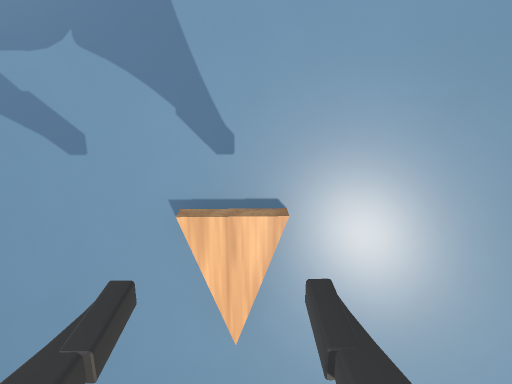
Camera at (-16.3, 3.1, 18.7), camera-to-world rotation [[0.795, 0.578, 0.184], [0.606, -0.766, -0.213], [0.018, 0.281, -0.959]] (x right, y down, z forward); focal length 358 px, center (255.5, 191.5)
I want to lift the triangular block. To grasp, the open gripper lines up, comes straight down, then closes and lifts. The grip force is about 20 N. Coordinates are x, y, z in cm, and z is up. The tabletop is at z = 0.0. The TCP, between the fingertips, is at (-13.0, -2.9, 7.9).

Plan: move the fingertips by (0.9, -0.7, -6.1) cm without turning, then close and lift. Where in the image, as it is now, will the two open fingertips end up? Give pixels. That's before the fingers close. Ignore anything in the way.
(179, 245) and (292, 244)

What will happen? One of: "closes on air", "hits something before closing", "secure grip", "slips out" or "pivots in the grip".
closes on air

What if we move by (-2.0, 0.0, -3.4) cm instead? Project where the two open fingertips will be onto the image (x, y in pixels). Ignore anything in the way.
(120, 223) and (257, 222)

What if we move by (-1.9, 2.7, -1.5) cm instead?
(145, 187) and (307, 186)

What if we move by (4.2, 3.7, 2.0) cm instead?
(308, 316) and (507, 314)

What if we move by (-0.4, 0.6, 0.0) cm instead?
(134, 273) and (306, 271)

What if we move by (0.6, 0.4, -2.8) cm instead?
(174, 257) and (312, 256)

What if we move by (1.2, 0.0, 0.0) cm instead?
(164, 310) and (330, 308)
